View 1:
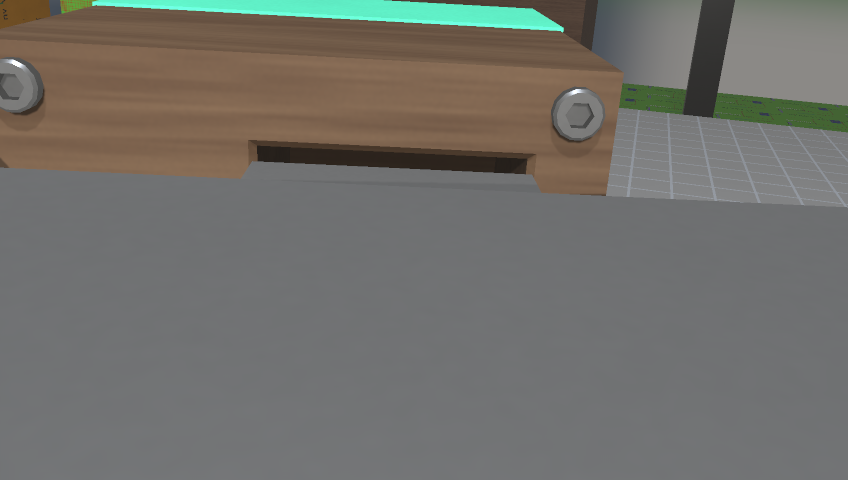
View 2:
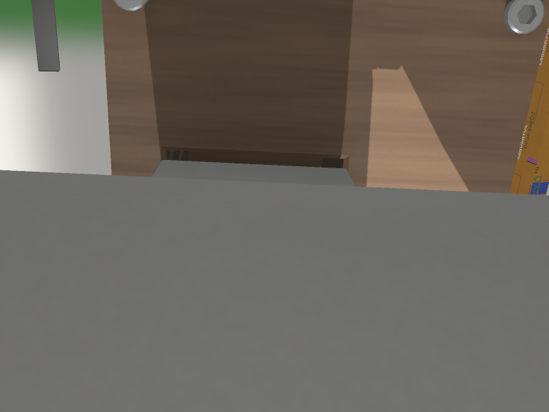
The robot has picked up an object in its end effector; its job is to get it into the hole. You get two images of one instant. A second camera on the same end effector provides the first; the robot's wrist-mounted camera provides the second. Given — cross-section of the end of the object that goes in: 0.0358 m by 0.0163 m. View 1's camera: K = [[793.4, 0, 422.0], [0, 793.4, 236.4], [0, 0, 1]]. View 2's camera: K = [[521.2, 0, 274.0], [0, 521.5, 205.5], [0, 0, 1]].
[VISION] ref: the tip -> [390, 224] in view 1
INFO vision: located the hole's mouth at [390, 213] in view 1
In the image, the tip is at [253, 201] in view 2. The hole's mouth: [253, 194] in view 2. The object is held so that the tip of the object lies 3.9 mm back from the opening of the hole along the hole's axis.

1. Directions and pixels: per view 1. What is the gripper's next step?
It's lined up and straight, so push it straight in.
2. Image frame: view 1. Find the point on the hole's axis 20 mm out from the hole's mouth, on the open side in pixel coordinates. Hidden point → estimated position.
[387, 272]
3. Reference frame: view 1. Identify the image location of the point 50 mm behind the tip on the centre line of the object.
[380, 458]
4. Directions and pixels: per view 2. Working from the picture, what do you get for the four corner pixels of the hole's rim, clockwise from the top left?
[165, 151], [344, 160], [336, 235], [167, 228]
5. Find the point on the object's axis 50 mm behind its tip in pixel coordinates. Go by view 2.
[246, 356]
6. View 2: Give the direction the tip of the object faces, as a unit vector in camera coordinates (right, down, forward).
[-0.02, -0.36, 0.93]
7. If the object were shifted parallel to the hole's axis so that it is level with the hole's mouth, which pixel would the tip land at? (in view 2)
[253, 194]
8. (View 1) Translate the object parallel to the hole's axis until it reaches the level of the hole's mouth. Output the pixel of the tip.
[391, 214]
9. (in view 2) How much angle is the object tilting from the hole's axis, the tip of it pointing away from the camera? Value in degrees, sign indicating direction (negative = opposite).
0
